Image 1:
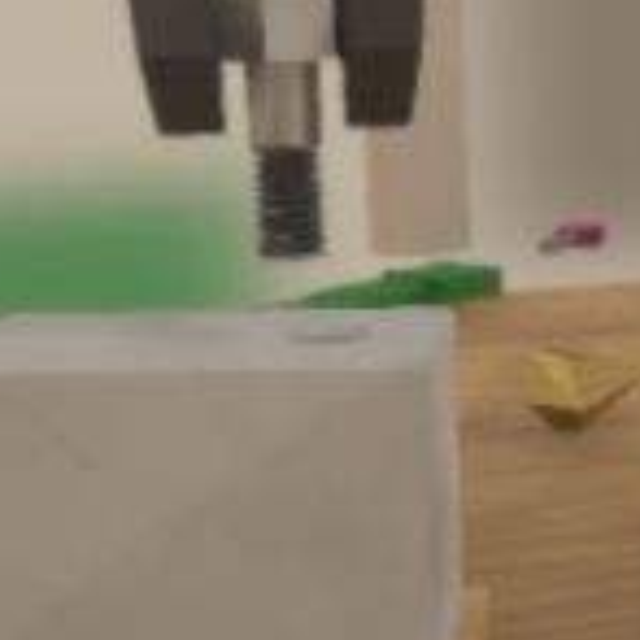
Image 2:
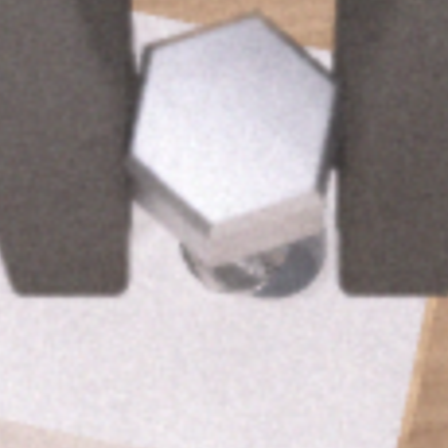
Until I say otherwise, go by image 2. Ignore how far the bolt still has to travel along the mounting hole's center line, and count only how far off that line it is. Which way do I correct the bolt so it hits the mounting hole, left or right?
right
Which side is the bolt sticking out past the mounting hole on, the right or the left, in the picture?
left
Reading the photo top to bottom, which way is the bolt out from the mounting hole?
Toward the bottom
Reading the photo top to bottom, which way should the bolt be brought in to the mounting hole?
Toward the top
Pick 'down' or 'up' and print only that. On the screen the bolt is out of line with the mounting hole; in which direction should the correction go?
up
